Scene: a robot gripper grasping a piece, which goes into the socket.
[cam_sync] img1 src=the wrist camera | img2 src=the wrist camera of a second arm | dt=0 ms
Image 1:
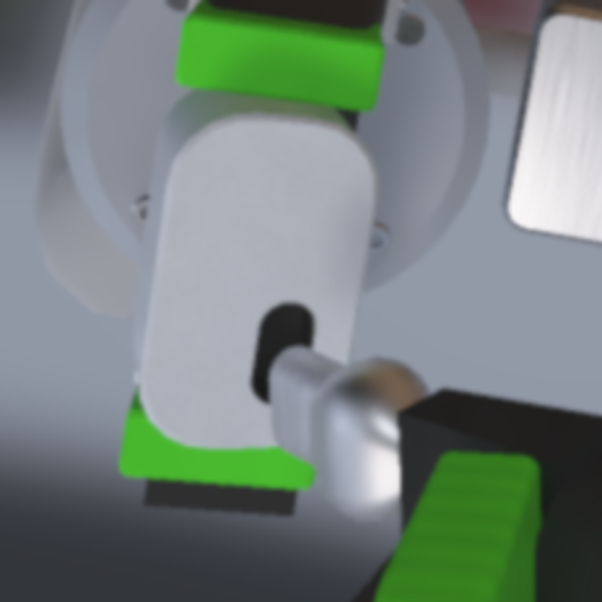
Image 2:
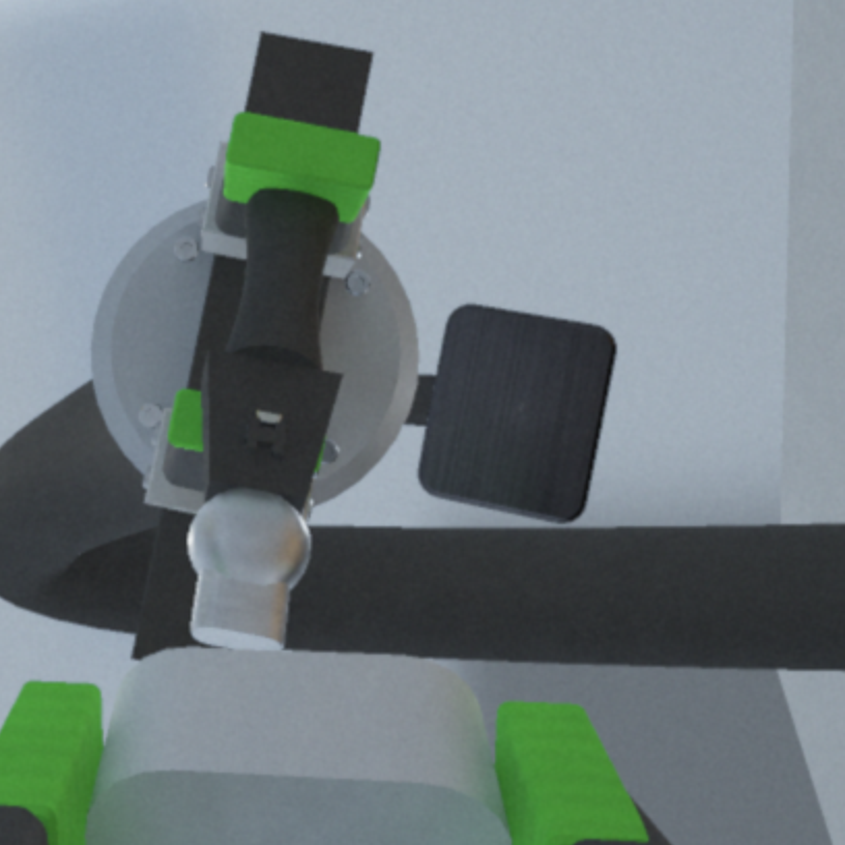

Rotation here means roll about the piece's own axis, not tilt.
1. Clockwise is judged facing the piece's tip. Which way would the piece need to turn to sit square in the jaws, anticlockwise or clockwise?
Clockwise
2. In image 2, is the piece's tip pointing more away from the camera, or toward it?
Toward
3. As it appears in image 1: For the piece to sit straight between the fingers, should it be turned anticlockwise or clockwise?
Anticlockwise
